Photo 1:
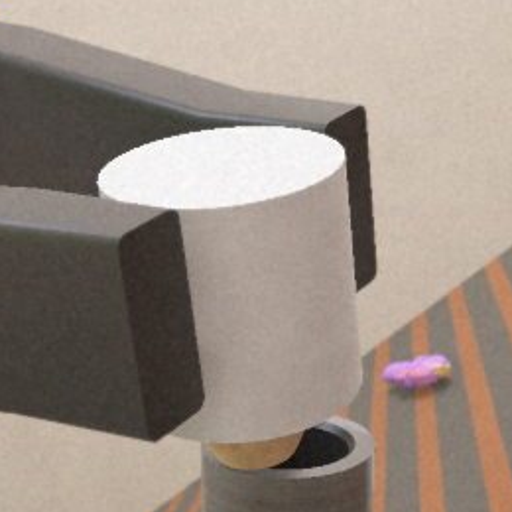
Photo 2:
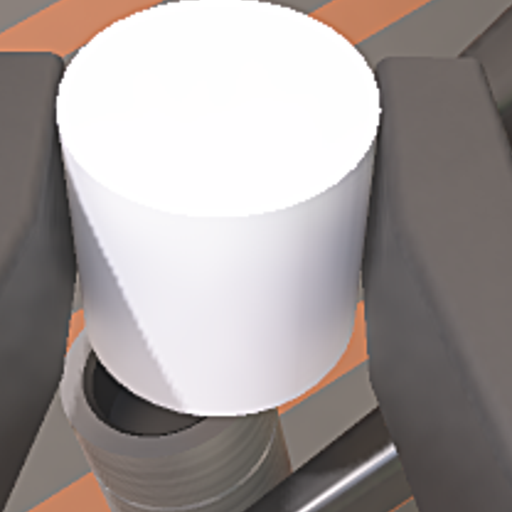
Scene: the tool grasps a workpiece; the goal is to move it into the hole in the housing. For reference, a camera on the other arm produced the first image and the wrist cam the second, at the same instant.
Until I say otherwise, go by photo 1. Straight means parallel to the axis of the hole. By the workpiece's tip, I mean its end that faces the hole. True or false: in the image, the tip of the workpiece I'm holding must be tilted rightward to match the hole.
False
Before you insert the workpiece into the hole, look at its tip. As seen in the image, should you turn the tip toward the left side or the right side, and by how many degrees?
The left side, 6 degrees
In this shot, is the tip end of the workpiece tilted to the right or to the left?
It's tilted to the right.
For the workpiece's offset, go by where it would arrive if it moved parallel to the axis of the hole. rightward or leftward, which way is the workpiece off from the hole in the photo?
leftward
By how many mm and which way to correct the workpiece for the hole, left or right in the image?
3.7 mm right
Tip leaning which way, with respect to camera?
Away from the camera.
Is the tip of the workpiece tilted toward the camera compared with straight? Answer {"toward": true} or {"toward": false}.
{"toward": false}
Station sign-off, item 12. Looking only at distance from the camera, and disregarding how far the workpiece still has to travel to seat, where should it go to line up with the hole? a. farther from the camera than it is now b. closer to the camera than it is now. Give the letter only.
a
